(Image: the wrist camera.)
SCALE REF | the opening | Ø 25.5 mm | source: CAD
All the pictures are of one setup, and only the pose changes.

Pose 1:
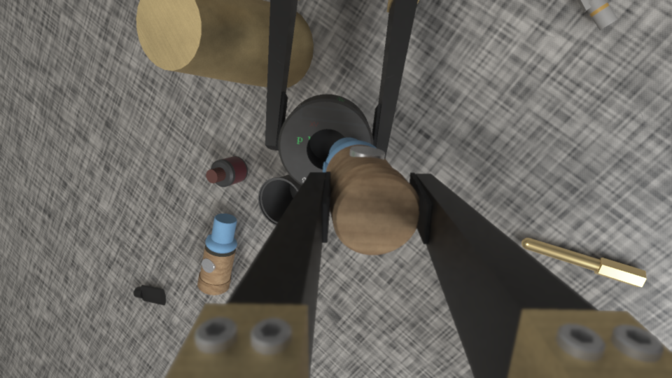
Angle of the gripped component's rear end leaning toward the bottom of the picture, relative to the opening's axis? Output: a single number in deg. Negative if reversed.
+1
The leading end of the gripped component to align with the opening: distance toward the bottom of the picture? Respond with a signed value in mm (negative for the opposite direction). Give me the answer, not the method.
-1
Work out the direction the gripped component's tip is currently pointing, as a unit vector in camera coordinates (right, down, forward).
[-0.11, -0.35, 0.93]

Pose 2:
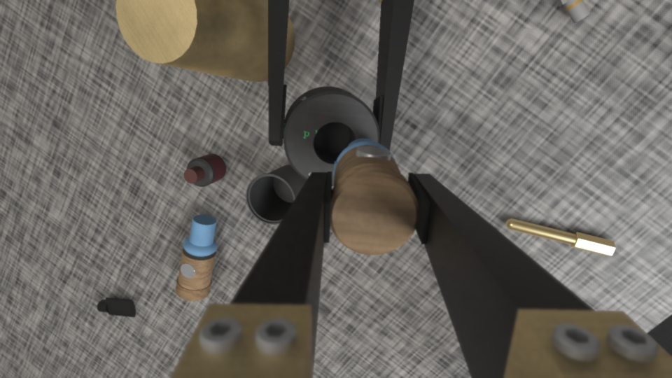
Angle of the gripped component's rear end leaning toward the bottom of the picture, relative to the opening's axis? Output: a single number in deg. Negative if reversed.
-1
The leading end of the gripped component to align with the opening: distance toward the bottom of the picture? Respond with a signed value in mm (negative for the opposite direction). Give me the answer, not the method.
-6
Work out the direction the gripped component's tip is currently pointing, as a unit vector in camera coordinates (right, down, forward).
[0.02, -0.35, 0.94]

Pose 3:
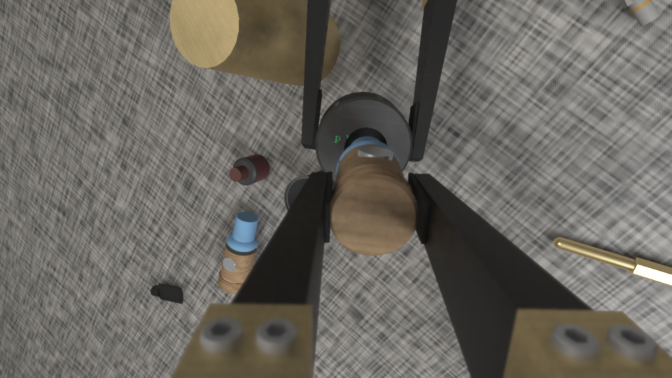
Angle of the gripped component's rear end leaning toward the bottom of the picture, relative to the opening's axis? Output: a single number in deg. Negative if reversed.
+1
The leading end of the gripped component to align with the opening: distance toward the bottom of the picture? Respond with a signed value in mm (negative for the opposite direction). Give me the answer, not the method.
-2
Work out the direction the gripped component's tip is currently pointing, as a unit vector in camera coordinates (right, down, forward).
[0.05, -0.37, 0.93]

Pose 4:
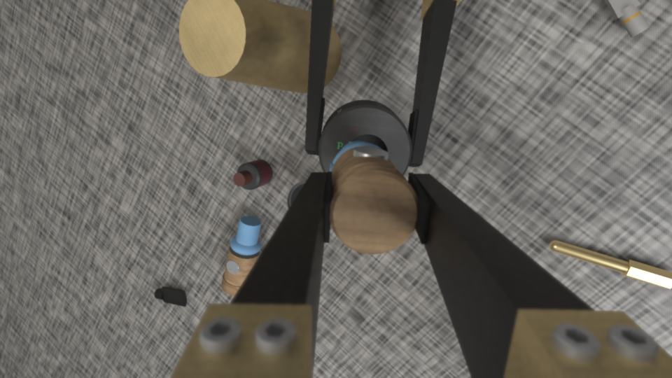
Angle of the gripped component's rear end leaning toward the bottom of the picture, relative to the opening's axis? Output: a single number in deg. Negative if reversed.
-1
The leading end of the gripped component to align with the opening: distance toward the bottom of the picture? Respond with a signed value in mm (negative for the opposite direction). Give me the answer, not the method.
0
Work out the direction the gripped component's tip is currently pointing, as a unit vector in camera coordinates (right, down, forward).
[-0.03, -0.32, 0.95]

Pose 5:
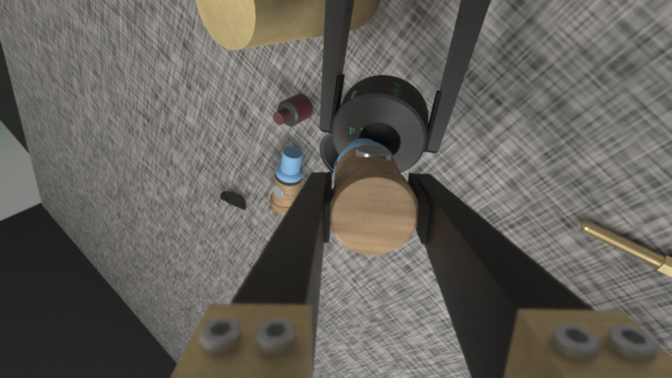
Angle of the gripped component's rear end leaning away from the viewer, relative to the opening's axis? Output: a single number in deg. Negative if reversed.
-21
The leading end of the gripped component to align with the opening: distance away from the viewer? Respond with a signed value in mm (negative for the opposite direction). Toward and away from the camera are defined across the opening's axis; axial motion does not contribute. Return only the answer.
-4
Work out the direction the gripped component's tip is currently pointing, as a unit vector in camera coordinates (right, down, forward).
[0.02, -0.35, 0.94]

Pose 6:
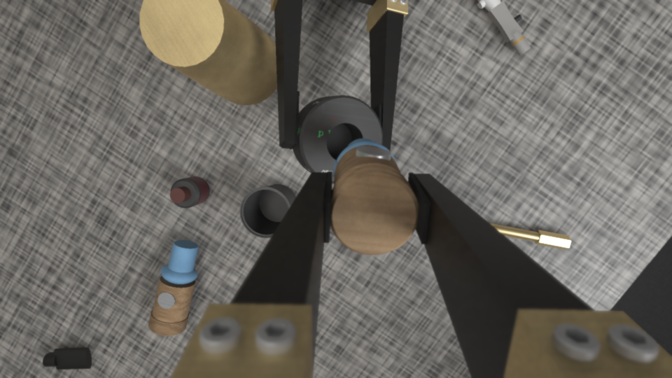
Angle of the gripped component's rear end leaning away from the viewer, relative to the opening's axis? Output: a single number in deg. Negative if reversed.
-16
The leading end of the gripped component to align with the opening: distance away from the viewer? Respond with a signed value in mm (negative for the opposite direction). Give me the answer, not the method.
-2
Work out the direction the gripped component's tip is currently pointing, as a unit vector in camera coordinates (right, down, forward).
[0.02, -0.35, 0.94]

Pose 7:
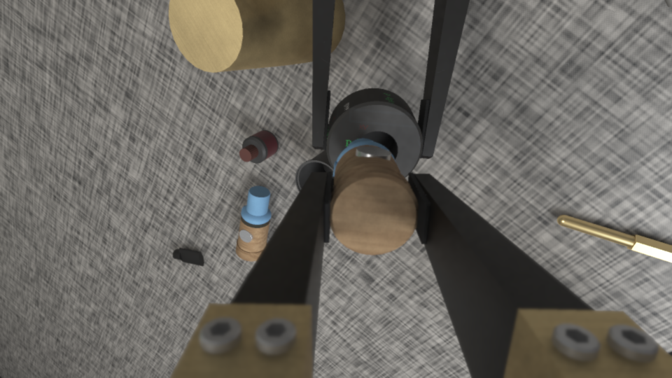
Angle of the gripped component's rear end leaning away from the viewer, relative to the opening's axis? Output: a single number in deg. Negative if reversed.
-10
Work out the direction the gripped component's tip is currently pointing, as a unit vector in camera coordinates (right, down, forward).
[0.02, -0.35, 0.94]
